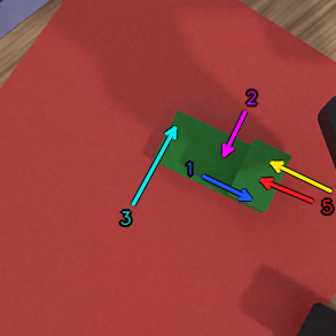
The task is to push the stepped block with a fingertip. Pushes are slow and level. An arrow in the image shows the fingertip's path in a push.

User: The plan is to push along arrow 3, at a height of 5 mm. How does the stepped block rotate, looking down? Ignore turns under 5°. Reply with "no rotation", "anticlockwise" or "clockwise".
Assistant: clockwise
